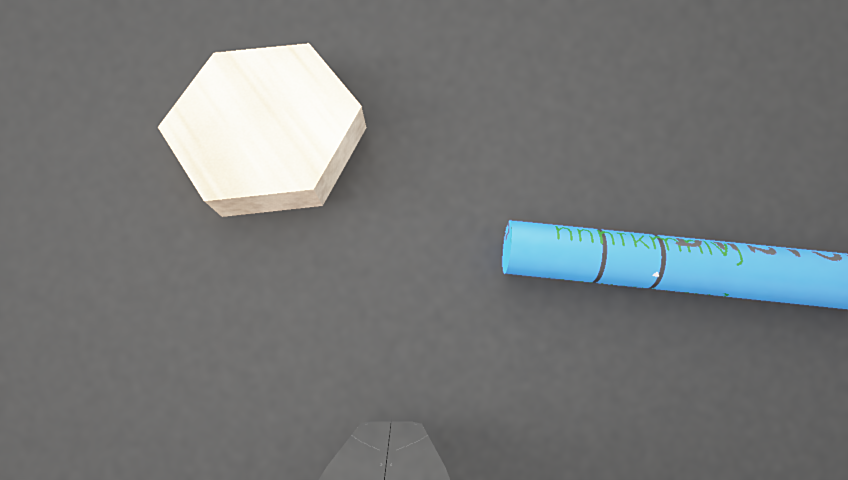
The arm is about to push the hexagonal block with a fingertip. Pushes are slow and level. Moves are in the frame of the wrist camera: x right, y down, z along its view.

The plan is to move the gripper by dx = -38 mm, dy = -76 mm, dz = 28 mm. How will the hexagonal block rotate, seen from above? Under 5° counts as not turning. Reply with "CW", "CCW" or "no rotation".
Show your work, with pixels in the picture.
The push goes from (391, 428) to (283, 163).
In the picture, it goes mostly up.
The center of mass is at (266, 127).
The push's line passes through the center of mass.
Pushing up, through the center of mass, slides it with almost no turn.
Answer: no rotation

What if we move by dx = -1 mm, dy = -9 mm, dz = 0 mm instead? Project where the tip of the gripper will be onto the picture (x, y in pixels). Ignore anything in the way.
(386, 393)

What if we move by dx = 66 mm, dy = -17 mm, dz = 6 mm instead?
(626, 357)

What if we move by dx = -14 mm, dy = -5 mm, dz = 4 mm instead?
(342, 403)

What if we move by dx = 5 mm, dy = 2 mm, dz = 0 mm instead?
(410, 436)

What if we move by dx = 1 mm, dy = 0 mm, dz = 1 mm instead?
(393, 427)
